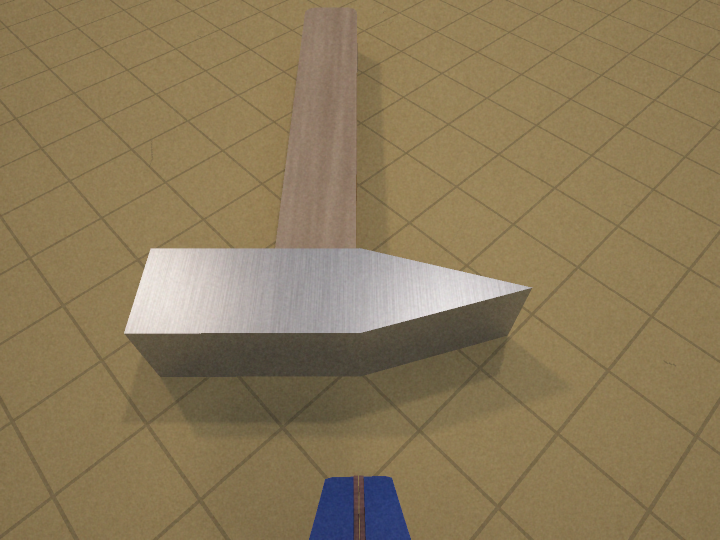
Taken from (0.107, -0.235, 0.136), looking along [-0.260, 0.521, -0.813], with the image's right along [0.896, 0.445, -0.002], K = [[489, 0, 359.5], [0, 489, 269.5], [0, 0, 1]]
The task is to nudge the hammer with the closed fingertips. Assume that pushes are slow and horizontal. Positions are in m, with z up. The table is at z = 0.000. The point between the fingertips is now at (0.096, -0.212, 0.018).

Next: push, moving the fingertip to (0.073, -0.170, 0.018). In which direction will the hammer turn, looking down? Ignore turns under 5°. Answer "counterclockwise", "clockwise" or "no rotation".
counterclockwise

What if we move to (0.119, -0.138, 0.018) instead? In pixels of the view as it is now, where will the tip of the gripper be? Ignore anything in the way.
(543, 279)
